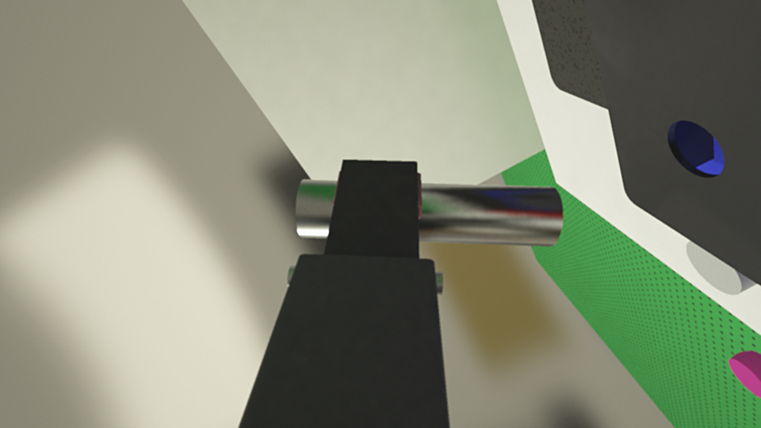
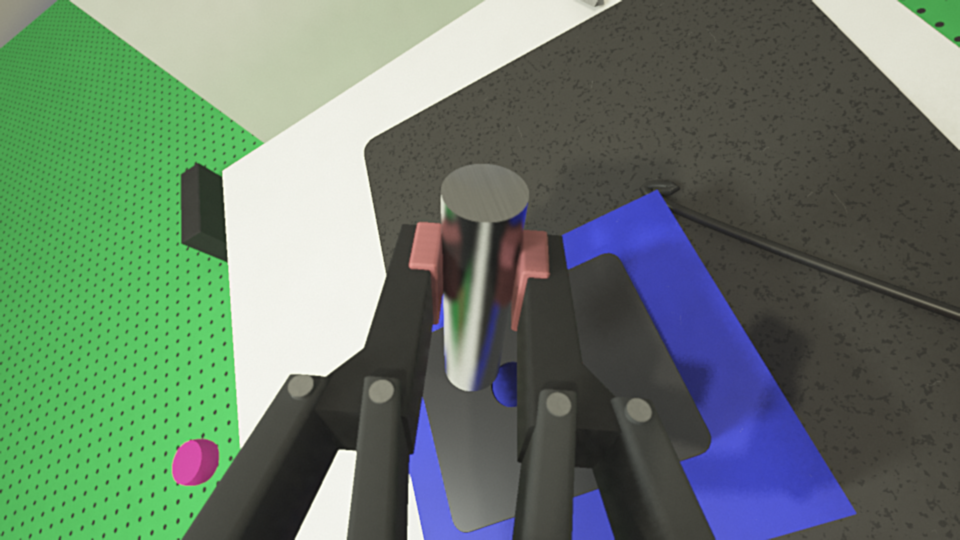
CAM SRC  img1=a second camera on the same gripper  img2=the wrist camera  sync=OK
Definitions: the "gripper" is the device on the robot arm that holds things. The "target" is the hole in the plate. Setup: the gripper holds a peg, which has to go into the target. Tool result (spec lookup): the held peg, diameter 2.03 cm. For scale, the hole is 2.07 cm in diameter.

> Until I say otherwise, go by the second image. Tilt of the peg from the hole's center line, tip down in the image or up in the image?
down
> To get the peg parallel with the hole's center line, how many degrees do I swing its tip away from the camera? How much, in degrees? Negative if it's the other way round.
-17
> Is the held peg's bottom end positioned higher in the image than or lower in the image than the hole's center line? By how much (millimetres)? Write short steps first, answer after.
Tip at (472,365), hole at (511,384)
Gap along the axis ≈ 48.1 mm
Pushed straight in, it lands at (513,381)
Its miss has a component of 2.6 px up in the image
Scale that way ≈ 2.2 px/mm
Offset = 2.6 / 2.2 = 1.2 mm
Answer: higher, 1.2 mm
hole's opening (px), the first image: (693,149)
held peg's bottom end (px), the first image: (549,216)
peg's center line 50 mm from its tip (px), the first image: (401,211)
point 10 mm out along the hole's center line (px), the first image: (662,164)
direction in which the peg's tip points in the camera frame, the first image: [1.00, 0.03, -0.05]
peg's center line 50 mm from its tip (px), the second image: (478,283)
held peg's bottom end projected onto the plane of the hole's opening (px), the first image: (691,146)
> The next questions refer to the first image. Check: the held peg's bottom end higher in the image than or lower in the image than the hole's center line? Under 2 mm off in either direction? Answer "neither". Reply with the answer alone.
neither
